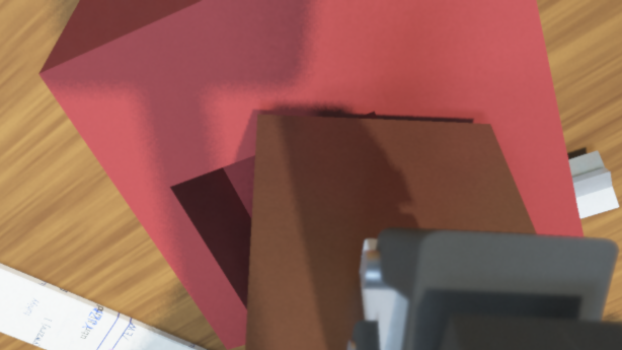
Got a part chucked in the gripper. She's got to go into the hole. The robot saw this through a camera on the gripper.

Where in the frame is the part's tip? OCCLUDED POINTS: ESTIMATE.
x=359, y=211
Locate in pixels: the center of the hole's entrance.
x=308, y=231
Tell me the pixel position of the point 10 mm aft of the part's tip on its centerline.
x=362, y=238
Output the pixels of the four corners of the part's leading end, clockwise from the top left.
x=260, y=115, x=485, y=125, x=441, y=291, x=253, y=283
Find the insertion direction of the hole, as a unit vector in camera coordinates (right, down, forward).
[0.03, -0.66, 0.75]
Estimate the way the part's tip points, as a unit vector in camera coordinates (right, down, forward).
[0.03, -0.66, 0.75]
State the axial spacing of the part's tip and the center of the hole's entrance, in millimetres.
8
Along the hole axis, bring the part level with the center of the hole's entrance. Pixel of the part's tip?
x=356, y=191
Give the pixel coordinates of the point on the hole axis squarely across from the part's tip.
x=309, y=252
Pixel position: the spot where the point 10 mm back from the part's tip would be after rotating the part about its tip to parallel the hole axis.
x=362, y=238
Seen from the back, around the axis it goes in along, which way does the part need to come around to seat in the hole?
Counterclockwise
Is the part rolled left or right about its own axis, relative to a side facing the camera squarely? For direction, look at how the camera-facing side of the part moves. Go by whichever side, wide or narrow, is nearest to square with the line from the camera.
Right
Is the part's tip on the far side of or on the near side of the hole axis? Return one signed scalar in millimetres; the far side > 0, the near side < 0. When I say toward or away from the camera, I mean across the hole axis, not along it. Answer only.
-11
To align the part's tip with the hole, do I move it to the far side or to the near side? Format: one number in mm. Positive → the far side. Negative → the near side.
+11
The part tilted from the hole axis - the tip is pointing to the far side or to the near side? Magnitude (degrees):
0°
